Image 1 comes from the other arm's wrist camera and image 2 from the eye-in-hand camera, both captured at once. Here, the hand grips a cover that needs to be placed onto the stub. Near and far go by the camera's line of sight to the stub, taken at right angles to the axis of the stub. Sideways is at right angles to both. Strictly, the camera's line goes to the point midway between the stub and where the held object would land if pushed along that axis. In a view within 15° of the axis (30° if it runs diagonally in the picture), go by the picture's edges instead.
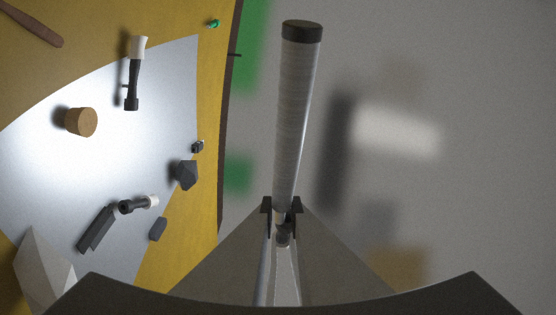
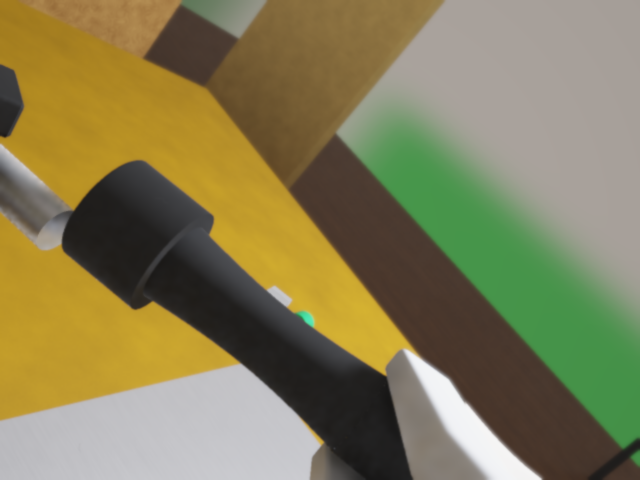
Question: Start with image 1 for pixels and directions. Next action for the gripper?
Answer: Tilt the cover's rear end 7° toward the camera, pivoting on its leading end. Move the cover 5.7 mm left and 4.2 mm toward the camera. Then guide it straight on.

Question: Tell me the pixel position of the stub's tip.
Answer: (279, 220)

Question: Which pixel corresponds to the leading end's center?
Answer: (287, 218)

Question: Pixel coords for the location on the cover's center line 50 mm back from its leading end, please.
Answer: (282, 236)

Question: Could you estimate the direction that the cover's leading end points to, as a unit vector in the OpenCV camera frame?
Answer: [0.08, -0.59, -0.80]

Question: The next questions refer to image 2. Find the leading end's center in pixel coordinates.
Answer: (106, 207)

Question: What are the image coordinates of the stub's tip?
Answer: (58, 230)

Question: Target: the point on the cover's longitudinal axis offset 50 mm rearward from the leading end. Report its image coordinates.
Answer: (378, 428)

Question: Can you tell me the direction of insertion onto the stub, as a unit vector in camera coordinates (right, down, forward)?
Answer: [-0.76, -0.62, 0.22]

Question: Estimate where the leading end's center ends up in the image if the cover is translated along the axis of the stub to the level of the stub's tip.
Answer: (94, 196)

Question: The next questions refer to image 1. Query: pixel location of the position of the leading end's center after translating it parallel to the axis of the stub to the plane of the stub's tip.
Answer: (287, 216)

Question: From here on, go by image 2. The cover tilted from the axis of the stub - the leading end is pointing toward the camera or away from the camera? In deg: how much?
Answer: Toward, 6°
